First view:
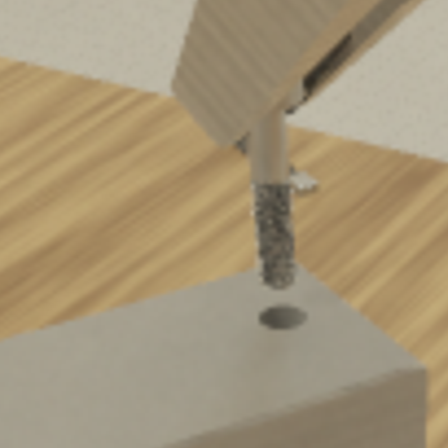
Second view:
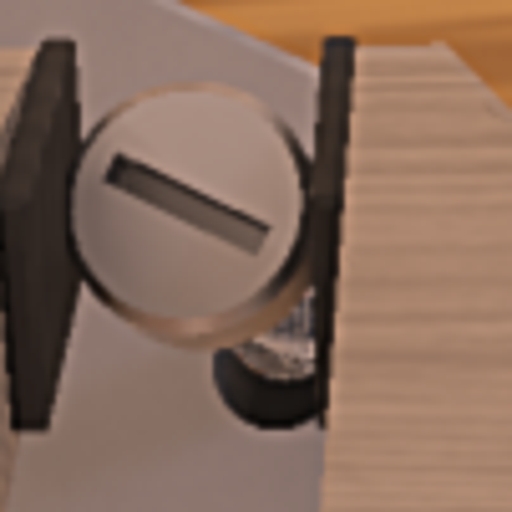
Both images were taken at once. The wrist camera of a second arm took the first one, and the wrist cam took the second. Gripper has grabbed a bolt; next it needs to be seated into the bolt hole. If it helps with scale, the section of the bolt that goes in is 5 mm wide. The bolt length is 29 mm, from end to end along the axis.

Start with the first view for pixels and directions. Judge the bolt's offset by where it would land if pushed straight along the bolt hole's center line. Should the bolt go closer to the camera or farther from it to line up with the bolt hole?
Closer
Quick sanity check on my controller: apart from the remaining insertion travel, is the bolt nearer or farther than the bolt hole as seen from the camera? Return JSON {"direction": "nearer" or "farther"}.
{"direction": "farther"}
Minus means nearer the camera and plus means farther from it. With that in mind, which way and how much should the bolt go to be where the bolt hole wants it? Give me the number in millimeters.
-1.3 mm
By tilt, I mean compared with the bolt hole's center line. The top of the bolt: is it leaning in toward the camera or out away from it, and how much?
In toward the camera, 2 degrees
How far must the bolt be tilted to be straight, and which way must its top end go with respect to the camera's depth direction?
2 degrees, top end away from the camera
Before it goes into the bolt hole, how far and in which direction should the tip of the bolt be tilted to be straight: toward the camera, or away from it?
2° toward the camera
